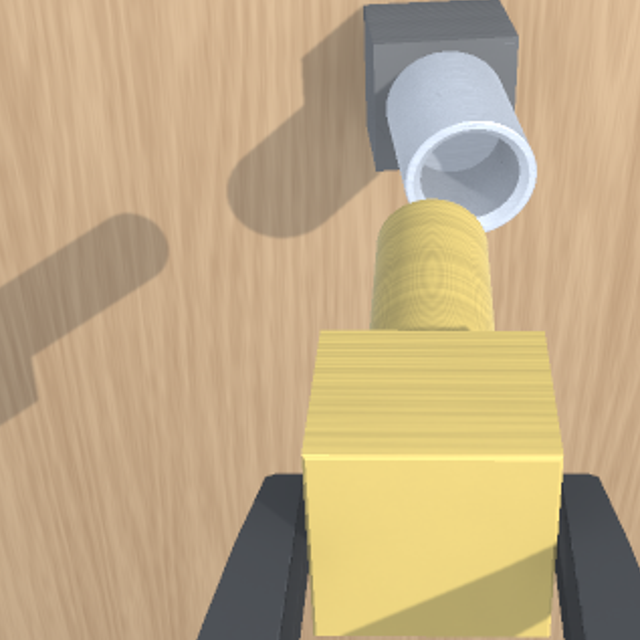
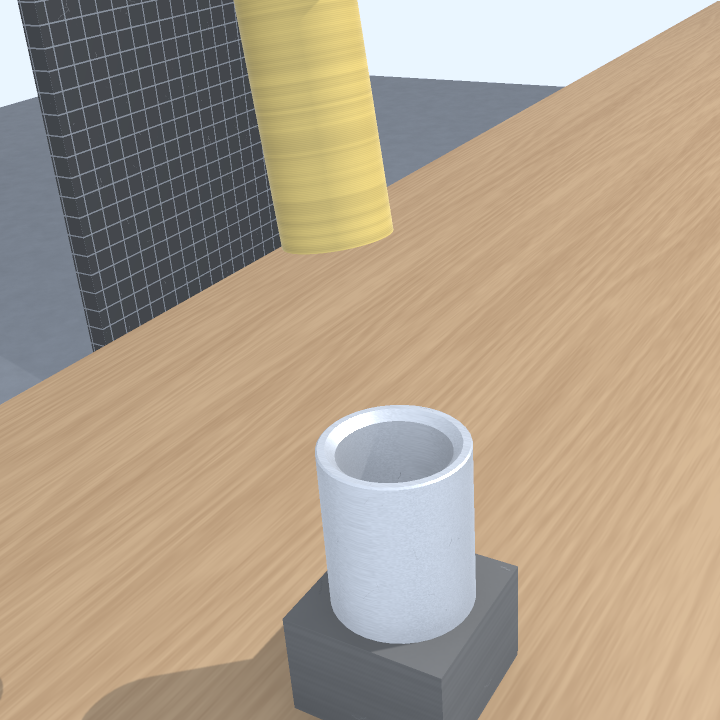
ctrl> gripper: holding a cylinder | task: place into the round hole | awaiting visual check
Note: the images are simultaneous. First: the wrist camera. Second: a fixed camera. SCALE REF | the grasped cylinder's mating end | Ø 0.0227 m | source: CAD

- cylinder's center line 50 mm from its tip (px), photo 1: [432, 407]

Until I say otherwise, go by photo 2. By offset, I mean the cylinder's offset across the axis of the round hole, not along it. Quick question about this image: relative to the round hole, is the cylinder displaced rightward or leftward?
It's displaced leftward.

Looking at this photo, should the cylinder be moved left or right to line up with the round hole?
It should be moved right.
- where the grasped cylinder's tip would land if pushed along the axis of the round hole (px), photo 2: [351, 406]
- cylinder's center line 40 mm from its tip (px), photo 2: [301, 32]
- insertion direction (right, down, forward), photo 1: [-0.15, -0.52, 0.84]

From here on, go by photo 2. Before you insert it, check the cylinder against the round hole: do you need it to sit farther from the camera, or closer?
Closer
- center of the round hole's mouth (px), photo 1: [471, 180]
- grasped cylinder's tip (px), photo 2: [337, 238]
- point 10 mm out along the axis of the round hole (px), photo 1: [479, 203]
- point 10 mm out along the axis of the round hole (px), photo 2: [390, 401]
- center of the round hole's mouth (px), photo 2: [393, 443]
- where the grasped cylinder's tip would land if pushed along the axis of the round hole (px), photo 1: [407, 151]

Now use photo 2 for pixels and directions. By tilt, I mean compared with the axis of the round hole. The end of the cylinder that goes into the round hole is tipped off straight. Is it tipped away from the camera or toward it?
toward
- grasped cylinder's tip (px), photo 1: [432, 247]

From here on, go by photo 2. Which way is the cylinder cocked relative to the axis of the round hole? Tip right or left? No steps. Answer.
right
